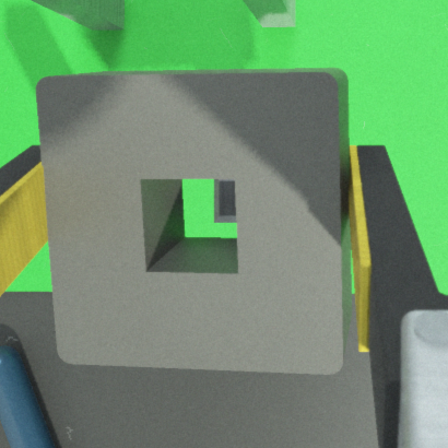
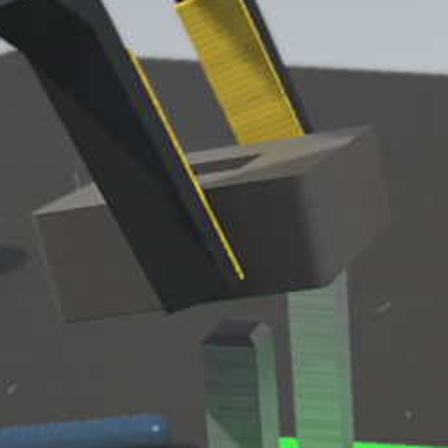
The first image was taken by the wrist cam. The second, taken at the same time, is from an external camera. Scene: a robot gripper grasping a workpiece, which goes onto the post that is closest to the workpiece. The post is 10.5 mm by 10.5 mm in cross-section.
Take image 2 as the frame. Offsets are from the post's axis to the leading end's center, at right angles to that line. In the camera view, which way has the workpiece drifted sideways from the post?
To the right
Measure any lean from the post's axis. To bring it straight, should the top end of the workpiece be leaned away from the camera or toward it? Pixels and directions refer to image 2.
Lean it 7 degrees toward the camera.
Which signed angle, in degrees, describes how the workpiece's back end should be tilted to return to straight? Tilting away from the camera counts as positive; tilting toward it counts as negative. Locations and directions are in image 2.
-7°
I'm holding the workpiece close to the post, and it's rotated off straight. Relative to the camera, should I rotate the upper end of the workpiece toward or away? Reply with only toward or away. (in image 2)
toward
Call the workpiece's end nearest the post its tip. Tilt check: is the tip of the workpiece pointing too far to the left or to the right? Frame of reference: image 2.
right
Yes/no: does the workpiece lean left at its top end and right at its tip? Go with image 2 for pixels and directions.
yes
